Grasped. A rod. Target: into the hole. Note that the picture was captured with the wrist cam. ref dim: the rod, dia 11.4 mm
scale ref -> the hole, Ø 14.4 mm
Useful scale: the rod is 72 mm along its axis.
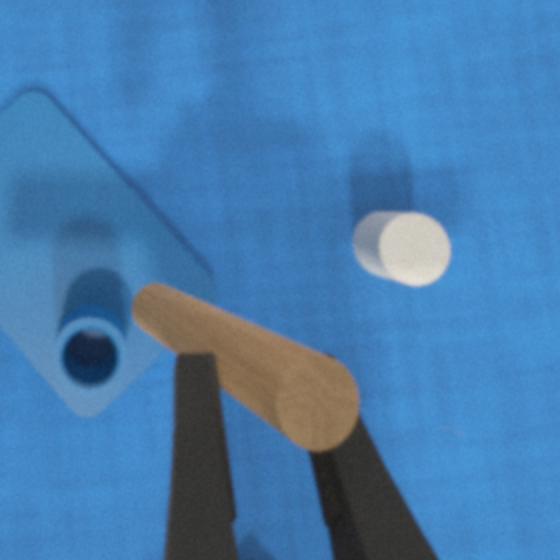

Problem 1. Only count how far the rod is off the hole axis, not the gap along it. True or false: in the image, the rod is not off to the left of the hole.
True

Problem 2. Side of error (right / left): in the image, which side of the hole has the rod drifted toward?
Right

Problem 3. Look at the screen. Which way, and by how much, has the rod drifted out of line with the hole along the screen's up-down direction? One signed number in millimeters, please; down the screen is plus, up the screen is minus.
-16.6 mm

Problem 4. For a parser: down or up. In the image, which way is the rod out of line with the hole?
up

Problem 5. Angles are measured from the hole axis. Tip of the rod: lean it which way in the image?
Right
